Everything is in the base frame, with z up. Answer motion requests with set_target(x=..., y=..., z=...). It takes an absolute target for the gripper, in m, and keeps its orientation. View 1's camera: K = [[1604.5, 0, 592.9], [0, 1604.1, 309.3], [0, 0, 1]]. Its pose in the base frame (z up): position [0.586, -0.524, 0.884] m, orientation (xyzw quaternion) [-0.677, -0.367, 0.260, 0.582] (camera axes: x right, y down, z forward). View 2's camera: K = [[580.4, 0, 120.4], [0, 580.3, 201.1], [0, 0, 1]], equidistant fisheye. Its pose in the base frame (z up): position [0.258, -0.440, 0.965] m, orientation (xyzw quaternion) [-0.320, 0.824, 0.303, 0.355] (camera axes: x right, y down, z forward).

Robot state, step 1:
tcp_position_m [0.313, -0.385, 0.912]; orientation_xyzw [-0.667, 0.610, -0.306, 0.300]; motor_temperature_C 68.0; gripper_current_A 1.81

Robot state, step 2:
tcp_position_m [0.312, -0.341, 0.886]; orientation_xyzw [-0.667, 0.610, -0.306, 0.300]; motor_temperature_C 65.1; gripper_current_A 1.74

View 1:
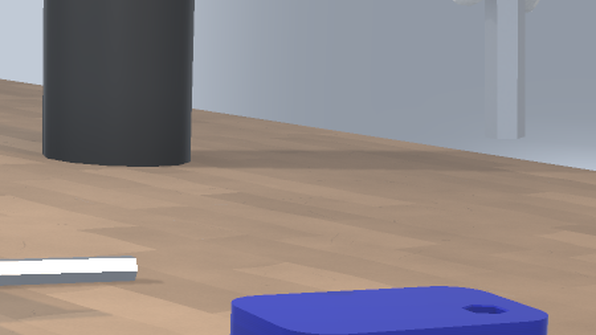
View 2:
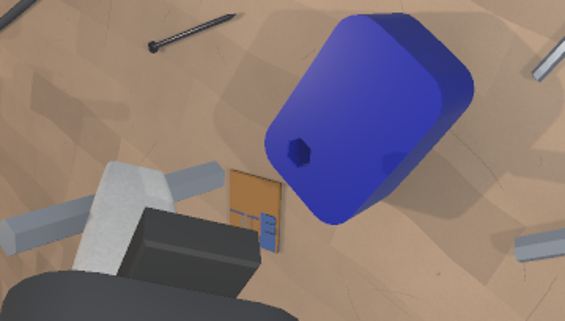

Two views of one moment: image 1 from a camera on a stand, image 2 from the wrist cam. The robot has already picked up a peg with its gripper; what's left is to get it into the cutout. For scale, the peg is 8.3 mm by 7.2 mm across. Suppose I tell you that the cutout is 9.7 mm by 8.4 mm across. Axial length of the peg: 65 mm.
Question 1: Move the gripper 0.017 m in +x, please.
set_target(x=0.329, y=-0.341, z=0.886)
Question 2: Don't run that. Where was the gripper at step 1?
[0.313, -0.385, 0.912]
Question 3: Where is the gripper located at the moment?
[0.312, -0.341, 0.886]
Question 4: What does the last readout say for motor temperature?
65.1 C
